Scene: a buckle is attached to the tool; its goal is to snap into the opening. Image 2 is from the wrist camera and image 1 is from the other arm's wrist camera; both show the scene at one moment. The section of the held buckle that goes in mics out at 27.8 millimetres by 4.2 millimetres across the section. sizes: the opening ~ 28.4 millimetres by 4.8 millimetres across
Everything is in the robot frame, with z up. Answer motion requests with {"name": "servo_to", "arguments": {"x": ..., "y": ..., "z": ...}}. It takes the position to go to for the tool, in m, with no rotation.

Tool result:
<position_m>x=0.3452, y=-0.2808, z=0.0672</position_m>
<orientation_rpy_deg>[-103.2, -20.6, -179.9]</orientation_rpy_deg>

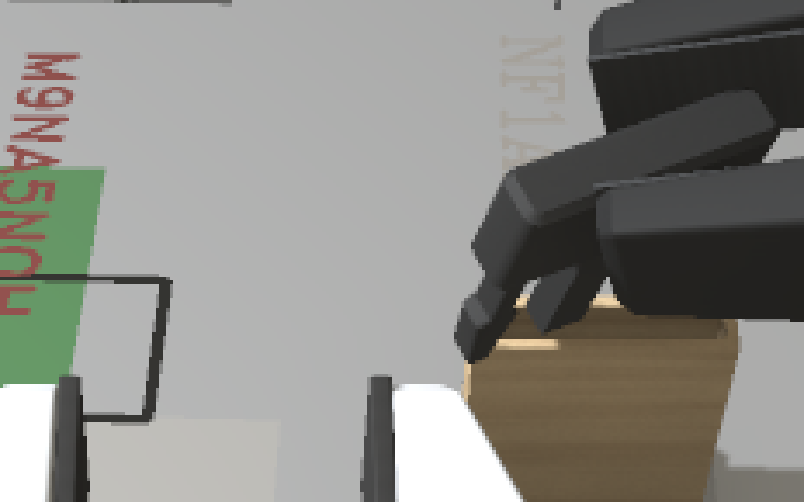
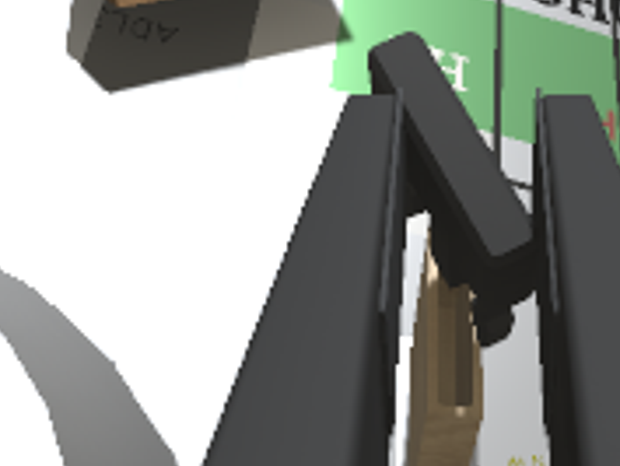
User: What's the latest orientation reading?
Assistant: [-103.2, -20.6, -179.9]
